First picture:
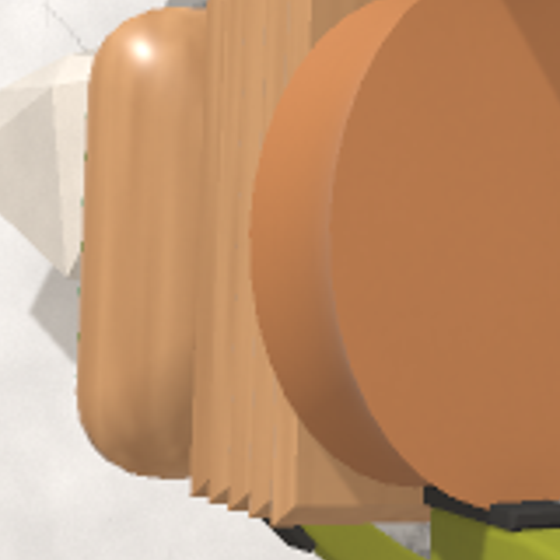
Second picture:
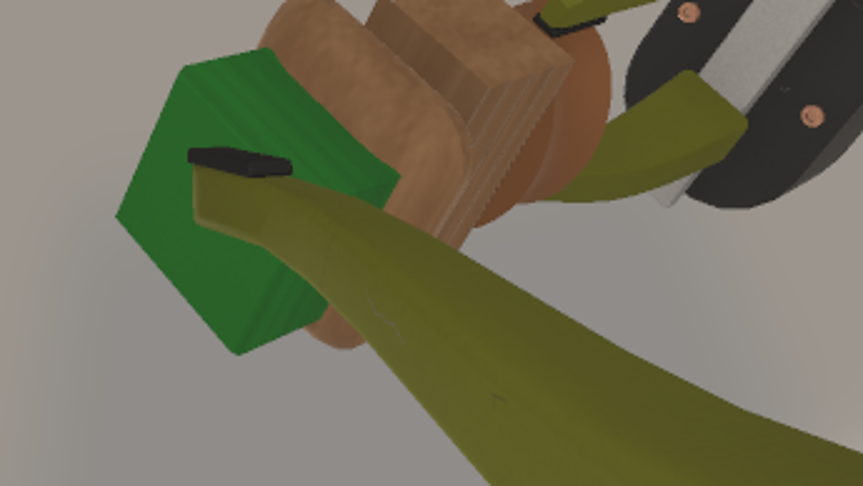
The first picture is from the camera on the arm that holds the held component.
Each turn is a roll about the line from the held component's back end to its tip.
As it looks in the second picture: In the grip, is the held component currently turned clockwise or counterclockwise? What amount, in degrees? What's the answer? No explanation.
2.8 degrees counterclockwise

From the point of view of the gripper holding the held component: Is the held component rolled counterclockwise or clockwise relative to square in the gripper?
Clockwise

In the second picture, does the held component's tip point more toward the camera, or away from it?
Toward

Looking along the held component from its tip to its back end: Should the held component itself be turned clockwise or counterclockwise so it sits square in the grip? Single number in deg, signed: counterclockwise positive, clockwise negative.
-2.8

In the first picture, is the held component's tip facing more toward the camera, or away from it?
Away

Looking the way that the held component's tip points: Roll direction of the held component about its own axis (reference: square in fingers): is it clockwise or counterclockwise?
Clockwise
